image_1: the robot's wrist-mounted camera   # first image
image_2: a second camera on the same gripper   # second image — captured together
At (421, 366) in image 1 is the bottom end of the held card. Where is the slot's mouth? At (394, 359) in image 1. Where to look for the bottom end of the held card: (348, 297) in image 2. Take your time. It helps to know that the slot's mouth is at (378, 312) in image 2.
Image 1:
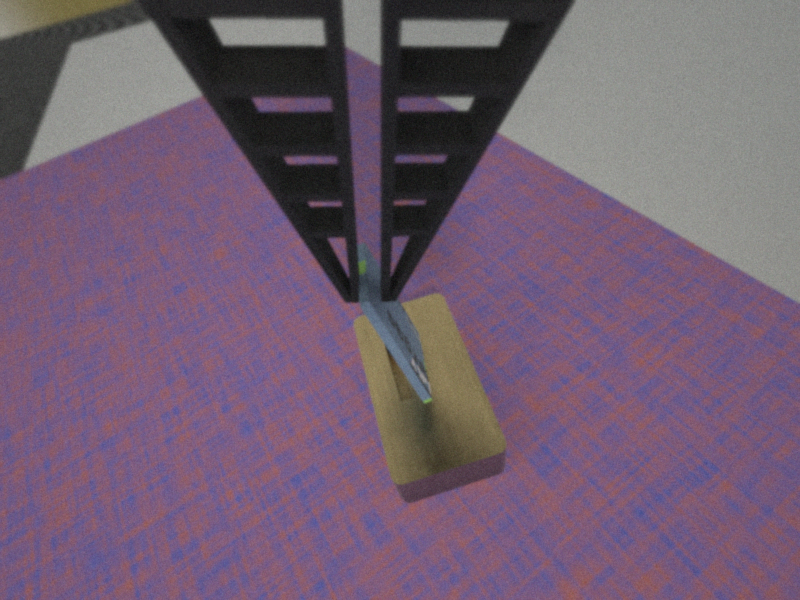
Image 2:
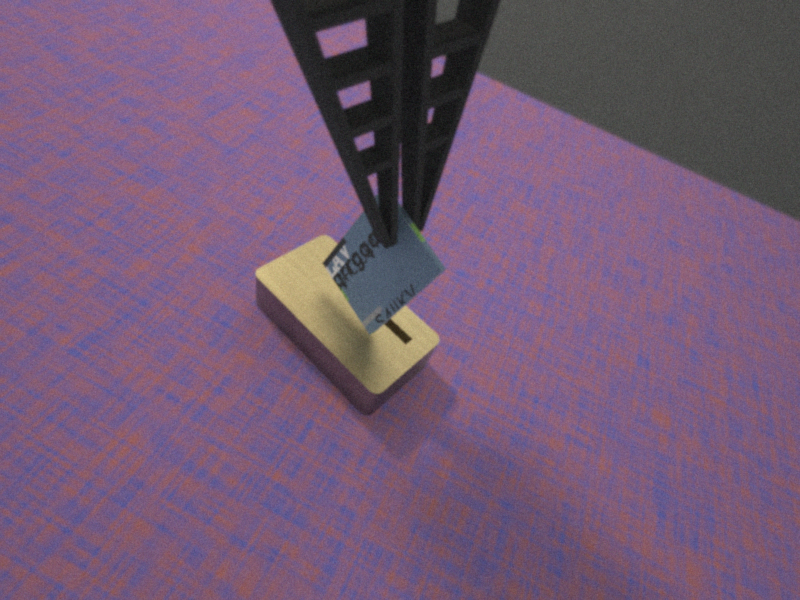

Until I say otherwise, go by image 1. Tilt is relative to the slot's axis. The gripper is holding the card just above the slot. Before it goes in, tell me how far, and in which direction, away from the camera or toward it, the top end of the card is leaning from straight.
15 degrees, away from the camera

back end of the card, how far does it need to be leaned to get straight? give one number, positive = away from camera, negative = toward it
-15°

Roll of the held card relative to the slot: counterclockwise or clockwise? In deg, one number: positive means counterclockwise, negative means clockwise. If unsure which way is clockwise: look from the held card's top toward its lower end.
-5

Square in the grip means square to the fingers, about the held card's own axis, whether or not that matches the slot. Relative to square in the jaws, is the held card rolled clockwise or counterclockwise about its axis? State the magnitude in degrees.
counterclockwise, 2°

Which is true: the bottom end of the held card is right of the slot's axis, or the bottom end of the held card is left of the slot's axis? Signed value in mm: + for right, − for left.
6.4

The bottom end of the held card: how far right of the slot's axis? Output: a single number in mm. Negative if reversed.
6.4

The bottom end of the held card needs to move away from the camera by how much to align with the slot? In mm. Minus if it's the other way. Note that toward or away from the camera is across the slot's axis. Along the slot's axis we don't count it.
6.8

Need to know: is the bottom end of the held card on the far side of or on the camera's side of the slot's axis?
camera's side

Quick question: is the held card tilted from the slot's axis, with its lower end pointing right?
yes

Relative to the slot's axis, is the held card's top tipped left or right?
left
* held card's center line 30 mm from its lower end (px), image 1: (366, 277)
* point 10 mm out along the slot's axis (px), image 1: (388, 338)
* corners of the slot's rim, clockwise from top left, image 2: (344, 287), (352, 282), (412, 339), (405, 344)
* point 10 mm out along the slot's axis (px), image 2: (385, 291)
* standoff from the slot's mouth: 4.4 mm
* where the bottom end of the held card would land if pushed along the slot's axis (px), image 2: (345, 307)
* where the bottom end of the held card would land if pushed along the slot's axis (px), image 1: (423, 375)
